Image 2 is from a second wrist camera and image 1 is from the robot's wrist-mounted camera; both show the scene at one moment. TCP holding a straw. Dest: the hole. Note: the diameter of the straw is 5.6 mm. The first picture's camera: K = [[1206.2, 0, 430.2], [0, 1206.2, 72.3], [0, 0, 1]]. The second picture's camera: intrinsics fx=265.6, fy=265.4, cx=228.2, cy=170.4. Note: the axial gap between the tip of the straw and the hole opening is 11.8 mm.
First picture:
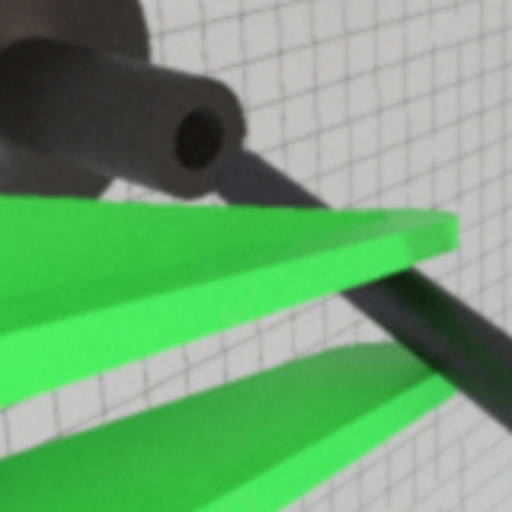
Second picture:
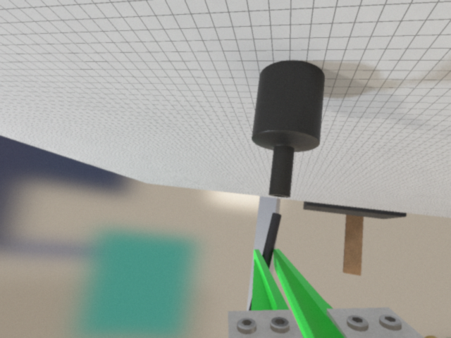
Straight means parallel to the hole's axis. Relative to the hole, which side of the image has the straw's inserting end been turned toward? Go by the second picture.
Right
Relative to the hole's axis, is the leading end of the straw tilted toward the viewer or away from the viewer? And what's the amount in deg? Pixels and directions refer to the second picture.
13° away
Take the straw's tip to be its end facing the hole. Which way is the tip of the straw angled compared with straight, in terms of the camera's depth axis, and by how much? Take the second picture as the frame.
Away from the camera, 13°
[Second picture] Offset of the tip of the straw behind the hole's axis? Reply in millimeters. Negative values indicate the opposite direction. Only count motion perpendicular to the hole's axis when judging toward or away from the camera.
-5.1
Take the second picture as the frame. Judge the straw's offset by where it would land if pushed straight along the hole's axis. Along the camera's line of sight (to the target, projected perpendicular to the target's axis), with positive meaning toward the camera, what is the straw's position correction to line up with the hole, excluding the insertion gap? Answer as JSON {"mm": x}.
{"mm": -5.1}
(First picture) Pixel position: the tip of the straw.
[238, 176]
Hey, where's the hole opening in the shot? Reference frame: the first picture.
[199, 139]
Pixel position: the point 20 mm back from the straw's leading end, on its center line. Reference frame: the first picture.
[354, 264]
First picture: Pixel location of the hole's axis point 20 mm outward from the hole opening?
[336, 178]
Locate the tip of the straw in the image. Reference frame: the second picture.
[277, 214]
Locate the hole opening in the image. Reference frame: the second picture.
[279, 195]
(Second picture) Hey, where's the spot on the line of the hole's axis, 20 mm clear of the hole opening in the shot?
[275, 228]
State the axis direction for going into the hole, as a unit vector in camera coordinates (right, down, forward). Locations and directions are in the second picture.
[0.14, -0.97, 0.18]
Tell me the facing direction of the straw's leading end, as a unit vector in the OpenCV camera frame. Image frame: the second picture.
[0.29, -0.88, 0.37]
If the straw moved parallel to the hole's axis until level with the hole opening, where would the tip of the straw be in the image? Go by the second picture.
[279, 194]
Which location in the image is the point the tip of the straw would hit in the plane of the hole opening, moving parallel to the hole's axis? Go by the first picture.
[160, 152]
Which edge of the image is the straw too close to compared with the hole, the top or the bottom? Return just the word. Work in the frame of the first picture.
bottom
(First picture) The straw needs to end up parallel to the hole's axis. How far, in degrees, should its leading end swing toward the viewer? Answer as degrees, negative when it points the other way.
9
